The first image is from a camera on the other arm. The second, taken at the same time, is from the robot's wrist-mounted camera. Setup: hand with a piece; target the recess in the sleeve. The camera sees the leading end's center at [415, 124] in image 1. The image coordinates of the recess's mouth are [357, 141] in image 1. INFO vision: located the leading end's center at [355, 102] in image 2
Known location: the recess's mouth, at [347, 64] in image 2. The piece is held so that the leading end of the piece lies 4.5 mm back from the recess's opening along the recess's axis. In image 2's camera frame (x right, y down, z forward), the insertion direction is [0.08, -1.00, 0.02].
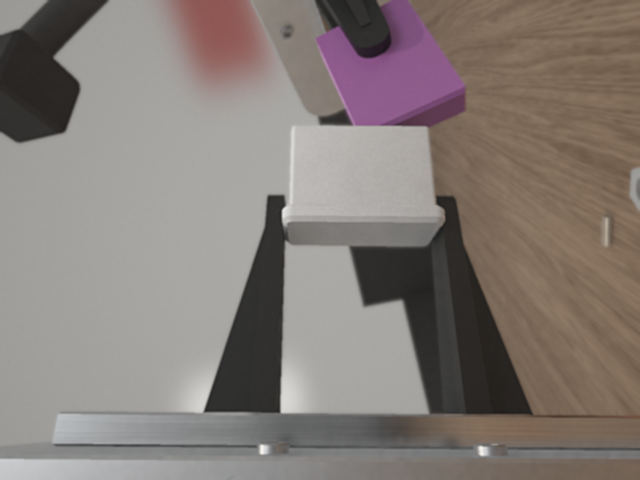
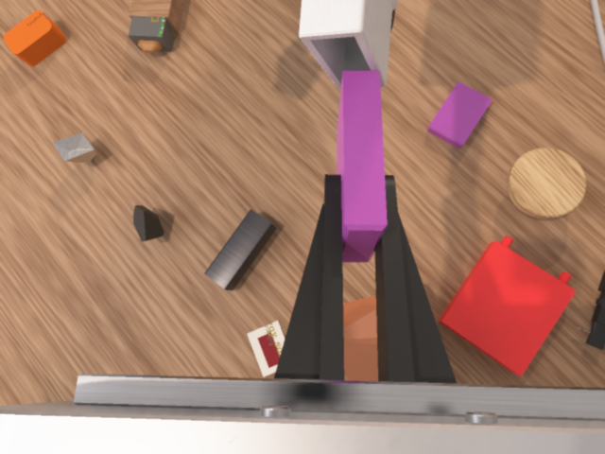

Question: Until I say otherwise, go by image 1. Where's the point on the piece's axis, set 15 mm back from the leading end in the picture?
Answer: [393, 85]
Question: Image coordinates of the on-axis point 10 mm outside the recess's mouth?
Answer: [356, 108]
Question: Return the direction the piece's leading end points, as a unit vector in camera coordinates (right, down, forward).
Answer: [0.28, 0.82, -0.50]
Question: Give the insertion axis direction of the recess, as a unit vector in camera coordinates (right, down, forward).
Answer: [-0.01, 0.93, -0.37]
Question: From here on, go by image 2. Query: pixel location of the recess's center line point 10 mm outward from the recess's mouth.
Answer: [344, 106]
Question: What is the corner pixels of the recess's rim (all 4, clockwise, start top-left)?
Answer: [309, 40], [354, 36], [377, 84], [342, 86]
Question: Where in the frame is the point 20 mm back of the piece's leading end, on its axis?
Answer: [357, 167]
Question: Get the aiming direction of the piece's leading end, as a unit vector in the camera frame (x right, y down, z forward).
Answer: [0.03, -0.94, 0.34]
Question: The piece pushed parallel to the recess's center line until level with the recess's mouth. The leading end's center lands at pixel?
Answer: [357, 86]
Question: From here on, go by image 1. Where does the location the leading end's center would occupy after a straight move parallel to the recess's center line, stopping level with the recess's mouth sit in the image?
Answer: [416, 139]
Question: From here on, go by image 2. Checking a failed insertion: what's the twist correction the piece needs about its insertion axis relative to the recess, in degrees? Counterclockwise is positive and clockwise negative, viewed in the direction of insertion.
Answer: 17°
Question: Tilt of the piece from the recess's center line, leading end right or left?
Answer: Left
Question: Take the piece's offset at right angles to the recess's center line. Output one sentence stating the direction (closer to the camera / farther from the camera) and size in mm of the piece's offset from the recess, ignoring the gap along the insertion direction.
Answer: The piece is 14.4 mm farther from the camera.
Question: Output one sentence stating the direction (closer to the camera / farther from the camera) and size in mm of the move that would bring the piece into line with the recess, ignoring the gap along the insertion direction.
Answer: Move it 14.4 mm closer to the camera.
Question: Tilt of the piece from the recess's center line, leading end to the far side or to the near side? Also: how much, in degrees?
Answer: 19° to the far side
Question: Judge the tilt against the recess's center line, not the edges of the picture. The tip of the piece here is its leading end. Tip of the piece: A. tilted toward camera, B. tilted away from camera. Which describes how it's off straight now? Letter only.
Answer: B
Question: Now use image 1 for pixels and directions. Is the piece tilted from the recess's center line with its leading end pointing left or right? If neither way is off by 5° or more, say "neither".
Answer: Right
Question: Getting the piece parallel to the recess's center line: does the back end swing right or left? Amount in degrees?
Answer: 18° right
